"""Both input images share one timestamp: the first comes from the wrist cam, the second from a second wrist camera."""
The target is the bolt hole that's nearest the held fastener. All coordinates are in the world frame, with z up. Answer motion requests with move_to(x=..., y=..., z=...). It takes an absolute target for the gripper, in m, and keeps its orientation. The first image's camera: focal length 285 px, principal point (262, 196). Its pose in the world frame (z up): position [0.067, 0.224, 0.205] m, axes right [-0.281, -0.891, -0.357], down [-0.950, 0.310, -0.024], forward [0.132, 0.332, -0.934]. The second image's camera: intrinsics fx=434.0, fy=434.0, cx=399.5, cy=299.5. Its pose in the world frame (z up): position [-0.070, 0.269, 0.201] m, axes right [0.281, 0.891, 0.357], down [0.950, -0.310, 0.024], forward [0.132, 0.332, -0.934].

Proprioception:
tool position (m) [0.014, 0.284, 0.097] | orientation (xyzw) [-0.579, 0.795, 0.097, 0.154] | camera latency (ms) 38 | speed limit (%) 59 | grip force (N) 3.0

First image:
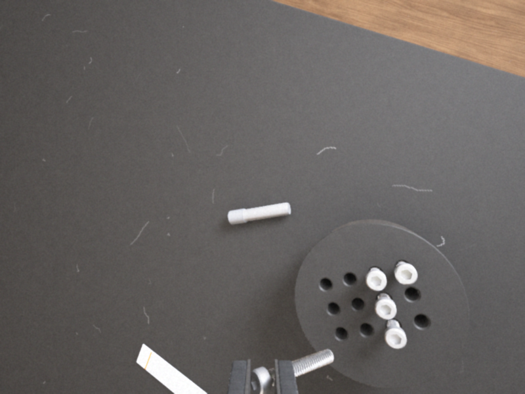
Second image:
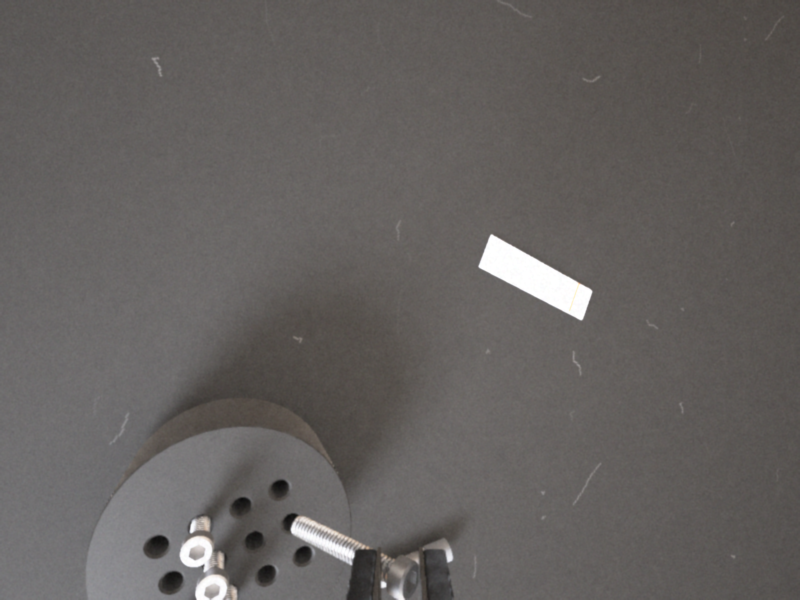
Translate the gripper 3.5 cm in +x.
move_to(x=0.049, y=0.284, z=0.097)

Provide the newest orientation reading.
[-0.579, 0.795, 0.097, 0.154]

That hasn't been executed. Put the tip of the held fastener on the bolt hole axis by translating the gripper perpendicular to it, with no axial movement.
move_to(x=0.013, y=0.281, z=0.097)
